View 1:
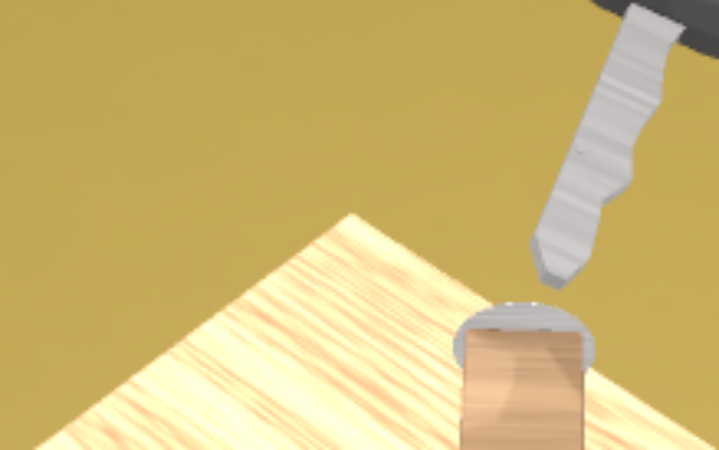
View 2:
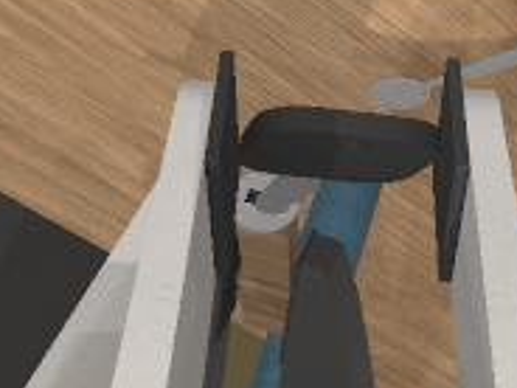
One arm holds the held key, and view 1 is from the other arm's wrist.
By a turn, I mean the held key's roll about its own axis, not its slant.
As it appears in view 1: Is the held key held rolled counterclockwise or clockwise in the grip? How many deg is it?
counterclockwise, 1 deg
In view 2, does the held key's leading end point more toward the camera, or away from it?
away
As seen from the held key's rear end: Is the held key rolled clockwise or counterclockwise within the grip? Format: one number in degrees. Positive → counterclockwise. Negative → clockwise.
-1
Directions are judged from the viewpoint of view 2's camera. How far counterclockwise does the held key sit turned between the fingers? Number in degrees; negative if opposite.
-1
